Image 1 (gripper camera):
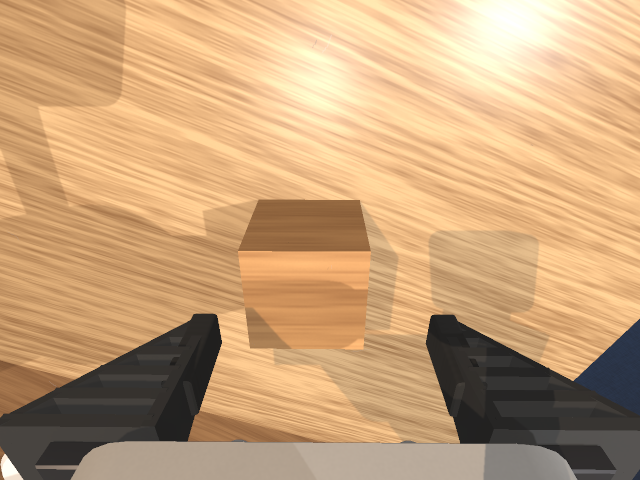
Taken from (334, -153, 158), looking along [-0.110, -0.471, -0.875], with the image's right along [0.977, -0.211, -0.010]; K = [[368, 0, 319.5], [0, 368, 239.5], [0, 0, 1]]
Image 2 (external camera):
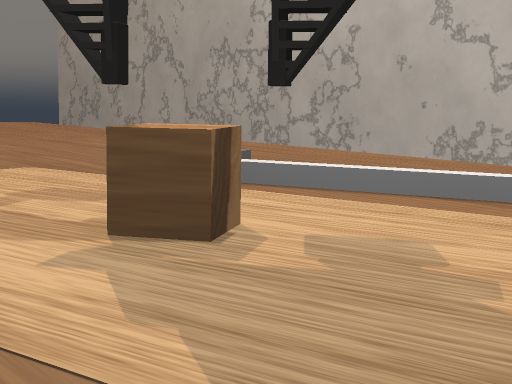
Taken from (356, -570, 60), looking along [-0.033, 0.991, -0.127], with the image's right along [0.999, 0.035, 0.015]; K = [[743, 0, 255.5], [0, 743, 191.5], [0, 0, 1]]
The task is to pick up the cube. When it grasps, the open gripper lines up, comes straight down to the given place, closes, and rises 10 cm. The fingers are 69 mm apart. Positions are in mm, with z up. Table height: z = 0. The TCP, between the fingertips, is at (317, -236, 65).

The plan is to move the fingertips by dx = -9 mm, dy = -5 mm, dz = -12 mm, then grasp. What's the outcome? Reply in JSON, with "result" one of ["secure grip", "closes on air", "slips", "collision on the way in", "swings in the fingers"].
{"result": "closes on air"}

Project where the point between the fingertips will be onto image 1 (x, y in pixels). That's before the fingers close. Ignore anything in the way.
(302, 321)

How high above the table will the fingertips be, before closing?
53 mm
